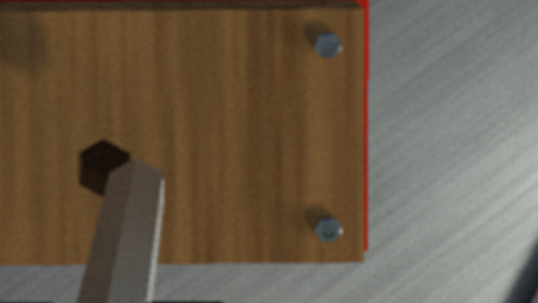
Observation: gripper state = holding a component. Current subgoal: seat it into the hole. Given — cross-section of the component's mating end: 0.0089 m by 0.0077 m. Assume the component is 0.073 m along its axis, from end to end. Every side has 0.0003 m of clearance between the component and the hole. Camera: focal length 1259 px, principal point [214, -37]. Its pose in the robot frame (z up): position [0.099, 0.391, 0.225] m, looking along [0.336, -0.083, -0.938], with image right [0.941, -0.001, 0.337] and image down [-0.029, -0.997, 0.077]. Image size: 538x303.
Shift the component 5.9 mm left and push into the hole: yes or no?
No. Tilt the component's rear end 4 deg toward the top of the picture, pivoting on its tip. Then make that move, and slide it straight in.
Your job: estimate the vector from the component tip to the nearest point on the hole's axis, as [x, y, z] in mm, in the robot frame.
[-5.5, 0.0, -2.0]
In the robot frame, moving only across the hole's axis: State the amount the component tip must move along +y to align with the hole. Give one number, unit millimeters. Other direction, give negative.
0.0
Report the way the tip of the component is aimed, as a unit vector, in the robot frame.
[0.34, 0.07, -0.94]
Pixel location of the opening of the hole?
[103, 168]
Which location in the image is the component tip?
[137, 186]
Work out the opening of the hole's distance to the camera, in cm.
19.8 cm
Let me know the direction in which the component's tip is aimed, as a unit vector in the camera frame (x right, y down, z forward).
[0.00, -0.15, 0.99]
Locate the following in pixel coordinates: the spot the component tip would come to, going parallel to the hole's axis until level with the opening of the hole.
[141, 168]
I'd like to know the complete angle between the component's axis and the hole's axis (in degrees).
4 deg
